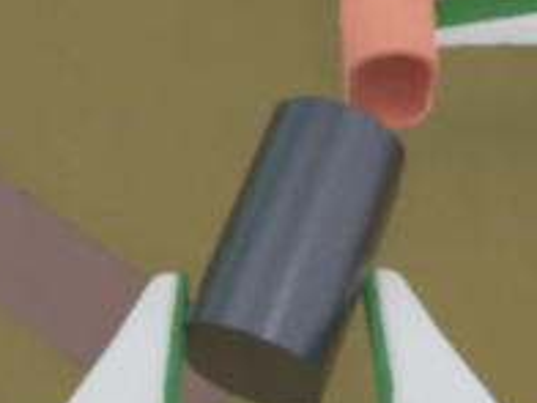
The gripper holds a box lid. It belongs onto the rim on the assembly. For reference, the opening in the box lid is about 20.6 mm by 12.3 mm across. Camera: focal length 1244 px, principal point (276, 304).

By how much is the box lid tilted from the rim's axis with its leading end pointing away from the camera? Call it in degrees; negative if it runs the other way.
3
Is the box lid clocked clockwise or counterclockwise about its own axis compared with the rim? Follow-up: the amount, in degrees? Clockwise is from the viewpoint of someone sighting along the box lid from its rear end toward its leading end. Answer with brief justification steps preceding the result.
Across its leading end, its midline runs from (272, 133) to (403, 175)
Matched to the rim, that would run from (272, 133) to (403, 175)
So it's rolled about 0°
So: 0°
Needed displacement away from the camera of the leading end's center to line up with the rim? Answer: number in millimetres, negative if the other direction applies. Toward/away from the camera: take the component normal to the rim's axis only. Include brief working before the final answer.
Leading end at (337, 154), rim at (390, 91)
Gap along the axis ≈ 9.3 mm
Pushed straight on, it lands at (334, 89)
Its miss has a component of 5.5 px towards the camera
Scale that way ≈ 4.05 px/mm
Offset = 5.5 / 4.05 = 1.4 mm
So: 1.4
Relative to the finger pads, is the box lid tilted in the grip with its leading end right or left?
right
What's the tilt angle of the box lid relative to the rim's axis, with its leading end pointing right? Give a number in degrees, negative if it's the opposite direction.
21
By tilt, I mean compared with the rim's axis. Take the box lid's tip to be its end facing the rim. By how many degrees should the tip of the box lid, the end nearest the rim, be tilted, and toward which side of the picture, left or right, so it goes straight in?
21° to the left
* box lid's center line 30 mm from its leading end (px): (252, 368)
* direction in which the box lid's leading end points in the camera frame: [0.35, -0.87, 0.35]
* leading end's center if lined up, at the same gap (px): (394, 156)
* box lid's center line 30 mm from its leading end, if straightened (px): (346, 384)
